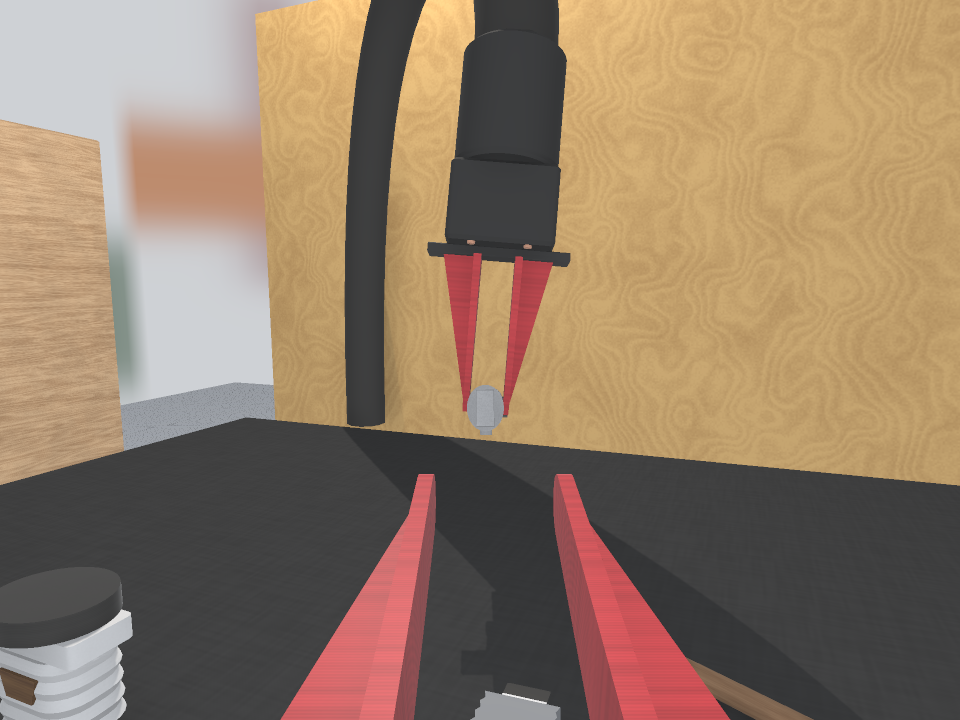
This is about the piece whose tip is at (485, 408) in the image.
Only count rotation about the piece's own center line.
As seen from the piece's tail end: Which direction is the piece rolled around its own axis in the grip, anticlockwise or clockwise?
Clockwise
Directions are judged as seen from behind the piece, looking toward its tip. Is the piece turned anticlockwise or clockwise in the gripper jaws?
Clockwise
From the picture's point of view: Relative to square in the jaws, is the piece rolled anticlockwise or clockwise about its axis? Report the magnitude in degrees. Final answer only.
Anticlockwise, 5°
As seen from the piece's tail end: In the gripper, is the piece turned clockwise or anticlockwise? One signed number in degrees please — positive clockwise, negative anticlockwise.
5
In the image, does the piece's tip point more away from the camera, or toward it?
Toward
